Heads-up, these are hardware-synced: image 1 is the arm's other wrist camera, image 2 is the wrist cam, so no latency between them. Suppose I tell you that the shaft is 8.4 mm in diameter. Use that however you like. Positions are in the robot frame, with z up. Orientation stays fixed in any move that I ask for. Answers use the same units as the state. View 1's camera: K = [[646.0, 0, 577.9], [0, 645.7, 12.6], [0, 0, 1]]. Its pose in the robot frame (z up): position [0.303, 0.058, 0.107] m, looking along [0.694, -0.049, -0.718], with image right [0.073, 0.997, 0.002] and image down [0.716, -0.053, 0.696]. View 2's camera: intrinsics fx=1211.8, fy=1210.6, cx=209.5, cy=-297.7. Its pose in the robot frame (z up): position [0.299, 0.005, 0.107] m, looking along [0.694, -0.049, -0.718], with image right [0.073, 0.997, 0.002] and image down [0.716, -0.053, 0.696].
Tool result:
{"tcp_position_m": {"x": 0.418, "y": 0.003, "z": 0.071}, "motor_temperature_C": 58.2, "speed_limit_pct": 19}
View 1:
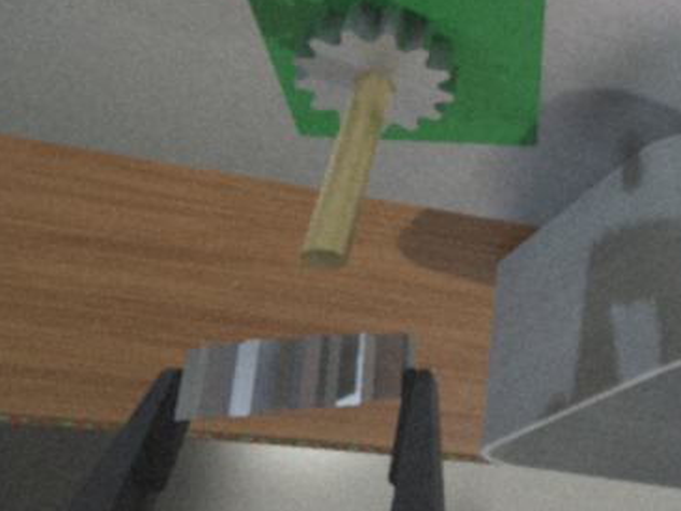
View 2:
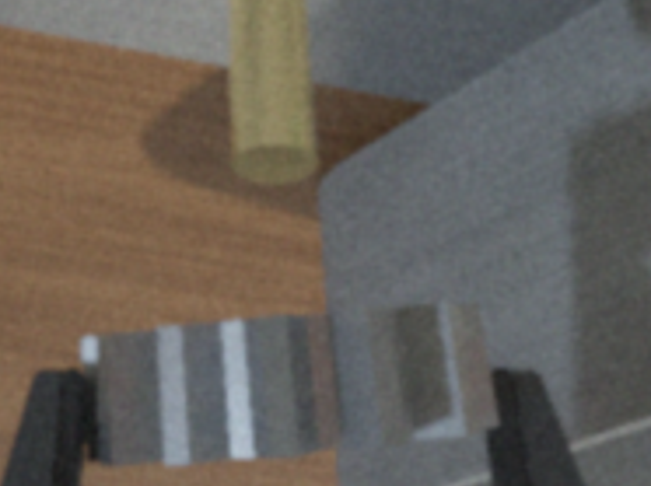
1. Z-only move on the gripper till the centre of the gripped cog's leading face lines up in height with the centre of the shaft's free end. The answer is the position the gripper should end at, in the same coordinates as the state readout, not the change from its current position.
{"x": 0.418, "y": 0.003, "z": 0.058}
